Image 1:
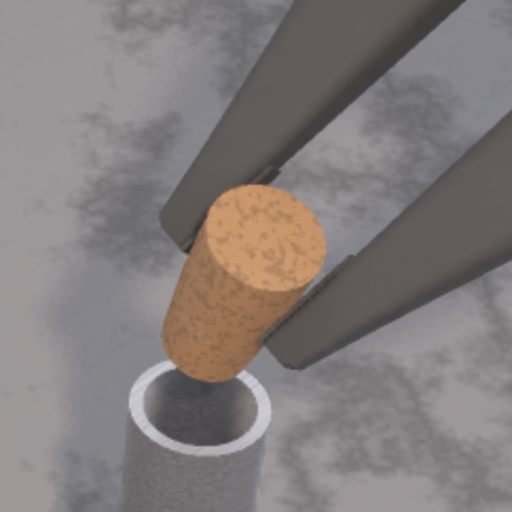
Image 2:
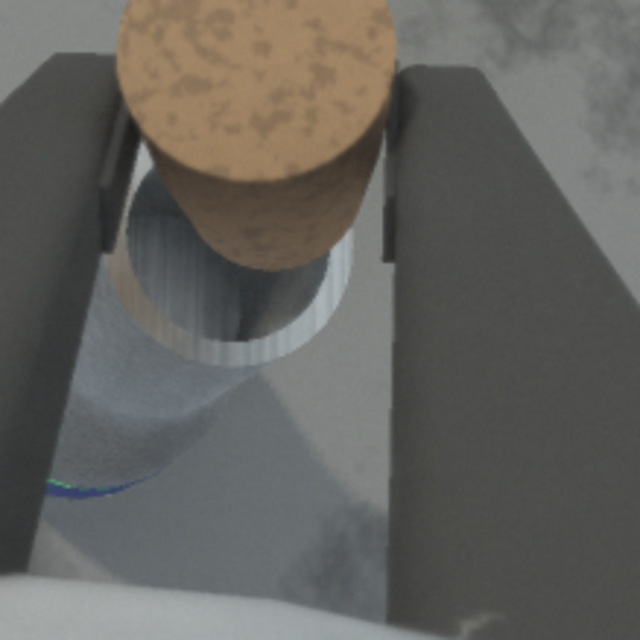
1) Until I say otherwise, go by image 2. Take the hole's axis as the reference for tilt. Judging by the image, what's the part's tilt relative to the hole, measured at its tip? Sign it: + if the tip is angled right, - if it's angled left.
18.4°

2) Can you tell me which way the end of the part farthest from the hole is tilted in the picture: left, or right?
Left

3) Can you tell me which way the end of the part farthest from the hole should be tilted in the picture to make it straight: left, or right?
Right

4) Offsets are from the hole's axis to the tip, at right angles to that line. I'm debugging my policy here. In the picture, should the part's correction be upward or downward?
Downward

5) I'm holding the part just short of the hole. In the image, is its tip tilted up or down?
Down

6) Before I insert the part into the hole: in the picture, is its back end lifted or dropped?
Lifted

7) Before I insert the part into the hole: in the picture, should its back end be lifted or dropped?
Dropped
